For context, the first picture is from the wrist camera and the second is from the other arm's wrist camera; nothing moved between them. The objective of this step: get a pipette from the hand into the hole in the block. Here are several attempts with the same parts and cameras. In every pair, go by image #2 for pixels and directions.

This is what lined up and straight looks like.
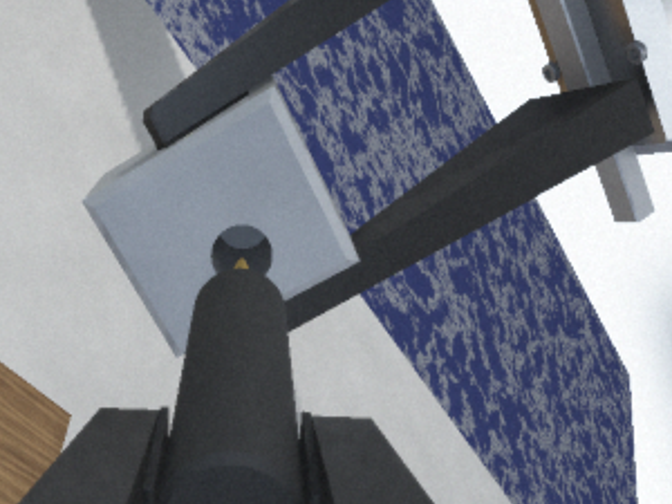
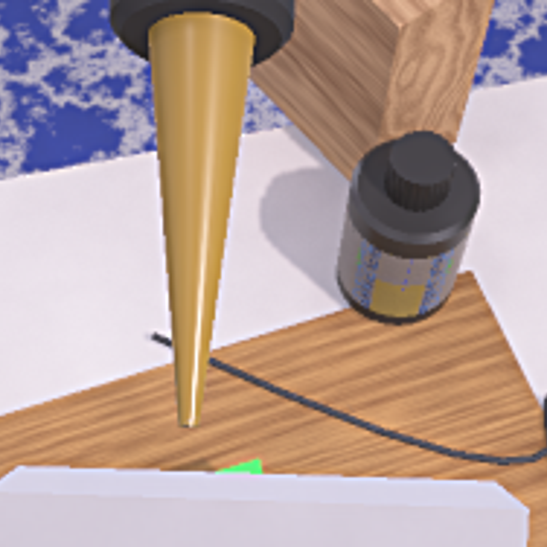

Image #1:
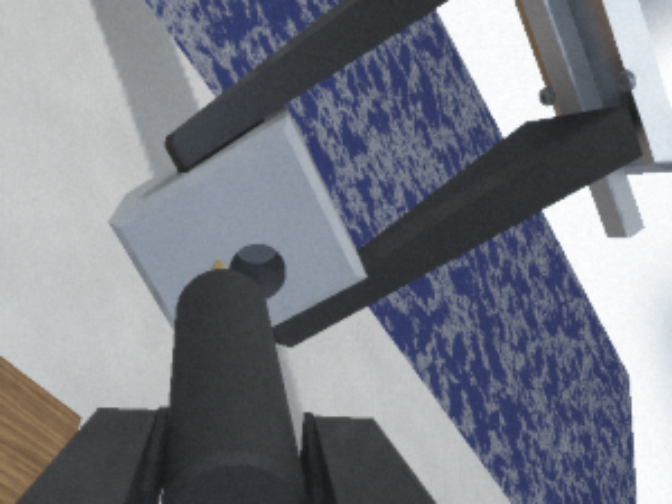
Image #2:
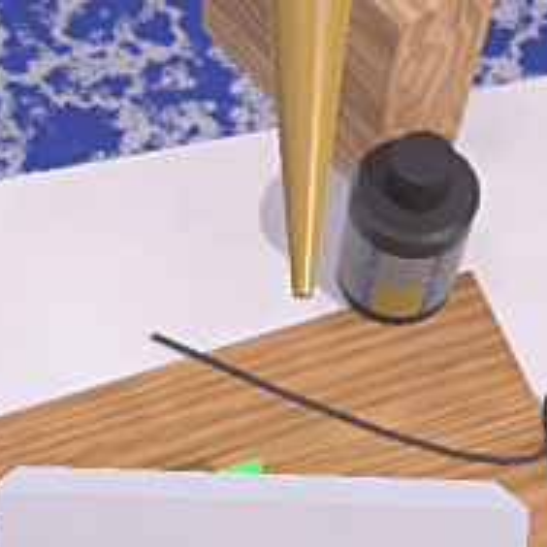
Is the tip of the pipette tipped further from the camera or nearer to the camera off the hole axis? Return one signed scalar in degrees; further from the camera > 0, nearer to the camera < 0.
3
